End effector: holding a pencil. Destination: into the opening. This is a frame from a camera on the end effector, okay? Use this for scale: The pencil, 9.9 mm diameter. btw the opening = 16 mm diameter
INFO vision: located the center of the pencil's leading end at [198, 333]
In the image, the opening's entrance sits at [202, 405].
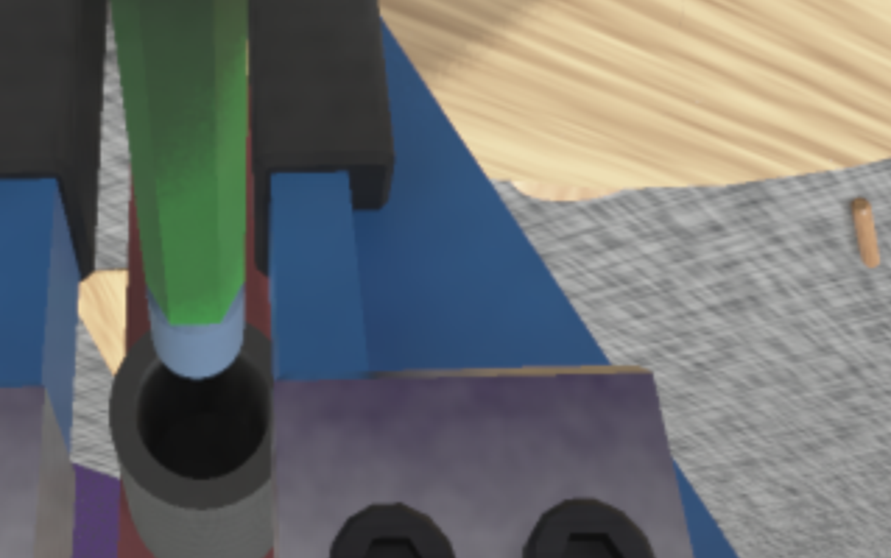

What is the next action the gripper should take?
It's lined up and straight, so guide it straight in.
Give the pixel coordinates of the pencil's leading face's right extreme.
[234, 329]
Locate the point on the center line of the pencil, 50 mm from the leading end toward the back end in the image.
[185, 114]
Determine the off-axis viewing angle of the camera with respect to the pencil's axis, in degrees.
19°
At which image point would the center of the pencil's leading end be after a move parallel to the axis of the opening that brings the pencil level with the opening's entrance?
[203, 391]
